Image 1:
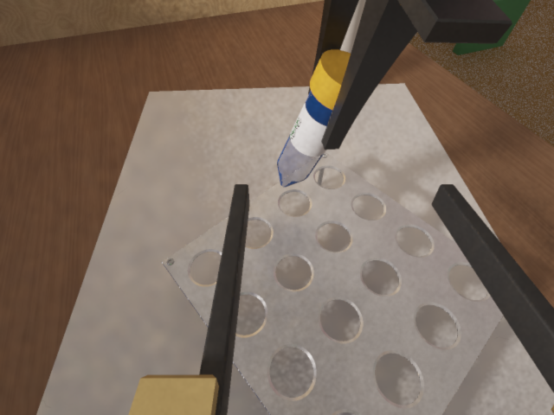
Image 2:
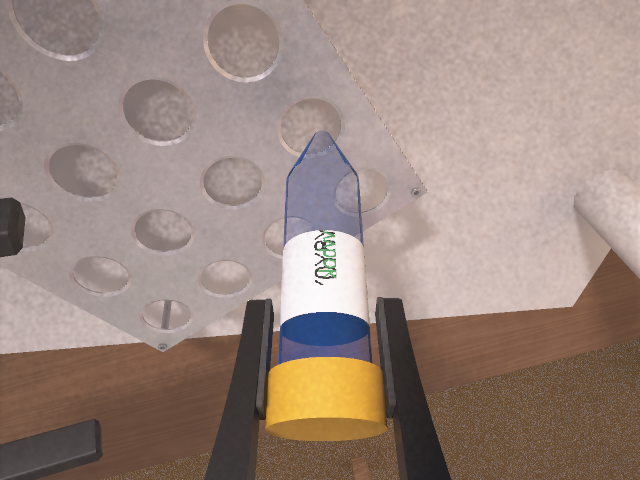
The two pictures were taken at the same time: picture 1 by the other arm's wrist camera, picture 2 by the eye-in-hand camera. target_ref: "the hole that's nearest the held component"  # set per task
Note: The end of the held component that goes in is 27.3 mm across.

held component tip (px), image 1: (284, 183)
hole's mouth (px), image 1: (294, 202)
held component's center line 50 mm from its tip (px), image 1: (306, 145)
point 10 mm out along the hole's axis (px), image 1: (295, 196)
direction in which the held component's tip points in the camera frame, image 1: [-0.28, 0.49, 0.83]
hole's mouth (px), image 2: (311, 128)
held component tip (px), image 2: (321, 136)
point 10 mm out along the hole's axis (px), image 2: (314, 139)
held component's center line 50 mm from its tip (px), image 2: (323, 240)
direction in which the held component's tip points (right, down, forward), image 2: [-0.01, -0.84, 0.55]
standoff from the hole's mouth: 28 mm
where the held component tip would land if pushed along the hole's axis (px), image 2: (312, 106)
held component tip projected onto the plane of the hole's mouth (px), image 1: (283, 203)
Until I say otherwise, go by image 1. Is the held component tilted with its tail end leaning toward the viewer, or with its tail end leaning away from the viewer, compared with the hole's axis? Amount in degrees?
toward, 5°
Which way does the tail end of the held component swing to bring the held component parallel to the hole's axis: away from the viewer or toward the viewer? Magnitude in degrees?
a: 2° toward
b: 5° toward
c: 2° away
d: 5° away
d
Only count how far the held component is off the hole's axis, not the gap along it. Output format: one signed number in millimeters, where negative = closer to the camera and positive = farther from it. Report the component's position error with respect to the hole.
-2
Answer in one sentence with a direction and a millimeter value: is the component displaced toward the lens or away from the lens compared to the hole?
It is displaced 2 mm toward the lens.
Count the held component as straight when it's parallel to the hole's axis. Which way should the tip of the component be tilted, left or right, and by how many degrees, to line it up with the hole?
Right, 17 degrees
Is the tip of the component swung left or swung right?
It's swung left.
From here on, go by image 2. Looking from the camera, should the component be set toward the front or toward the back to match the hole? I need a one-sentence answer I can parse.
It should be set toward the back.
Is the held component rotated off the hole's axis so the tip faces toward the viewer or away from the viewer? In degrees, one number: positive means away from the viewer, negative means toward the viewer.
-13
